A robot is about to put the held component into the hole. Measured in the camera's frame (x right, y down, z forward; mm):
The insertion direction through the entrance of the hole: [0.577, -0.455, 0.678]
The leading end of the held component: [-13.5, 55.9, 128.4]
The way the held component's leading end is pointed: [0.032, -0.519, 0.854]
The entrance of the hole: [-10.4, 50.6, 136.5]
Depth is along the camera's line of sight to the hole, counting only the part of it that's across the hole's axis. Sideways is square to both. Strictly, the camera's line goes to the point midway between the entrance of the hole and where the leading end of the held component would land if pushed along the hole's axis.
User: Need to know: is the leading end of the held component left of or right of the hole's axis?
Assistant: Right
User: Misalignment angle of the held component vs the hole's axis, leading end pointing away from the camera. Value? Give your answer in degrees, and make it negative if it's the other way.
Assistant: +18
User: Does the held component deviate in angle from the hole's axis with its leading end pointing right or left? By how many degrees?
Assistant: Left, 29°
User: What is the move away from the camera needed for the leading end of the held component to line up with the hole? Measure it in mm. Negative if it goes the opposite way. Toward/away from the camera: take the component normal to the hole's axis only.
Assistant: +1
